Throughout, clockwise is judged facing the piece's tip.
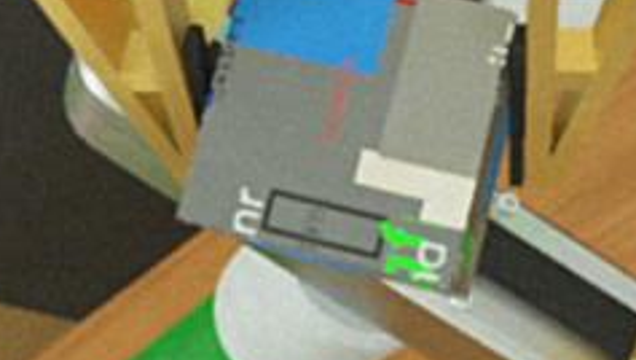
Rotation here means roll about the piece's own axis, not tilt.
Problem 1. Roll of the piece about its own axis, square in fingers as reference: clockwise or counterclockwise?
Counterclockwise
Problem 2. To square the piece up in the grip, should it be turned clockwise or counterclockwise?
Clockwise
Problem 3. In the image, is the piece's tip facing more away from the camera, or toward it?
Away
